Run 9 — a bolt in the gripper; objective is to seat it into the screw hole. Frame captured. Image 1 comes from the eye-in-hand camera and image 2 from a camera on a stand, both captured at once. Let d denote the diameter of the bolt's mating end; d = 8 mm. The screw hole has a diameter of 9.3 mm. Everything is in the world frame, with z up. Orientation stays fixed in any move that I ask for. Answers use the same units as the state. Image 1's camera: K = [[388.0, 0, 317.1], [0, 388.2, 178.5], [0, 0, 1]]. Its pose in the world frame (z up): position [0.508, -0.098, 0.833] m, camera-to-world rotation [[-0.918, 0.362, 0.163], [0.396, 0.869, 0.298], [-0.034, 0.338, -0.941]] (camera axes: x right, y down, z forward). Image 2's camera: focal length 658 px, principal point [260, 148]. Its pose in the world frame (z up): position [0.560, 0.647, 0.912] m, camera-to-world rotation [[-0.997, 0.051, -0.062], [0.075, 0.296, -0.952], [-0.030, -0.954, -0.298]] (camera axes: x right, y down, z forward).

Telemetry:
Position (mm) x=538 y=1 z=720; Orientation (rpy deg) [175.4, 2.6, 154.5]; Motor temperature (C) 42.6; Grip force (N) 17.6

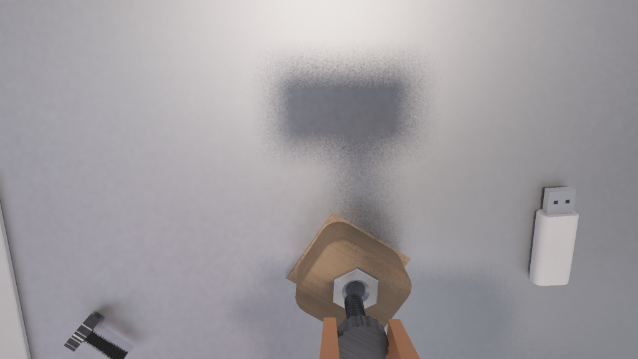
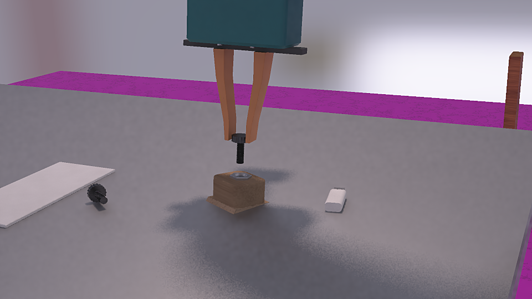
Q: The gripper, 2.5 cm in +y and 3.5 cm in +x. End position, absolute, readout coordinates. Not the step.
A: x=573 y=26 z=720
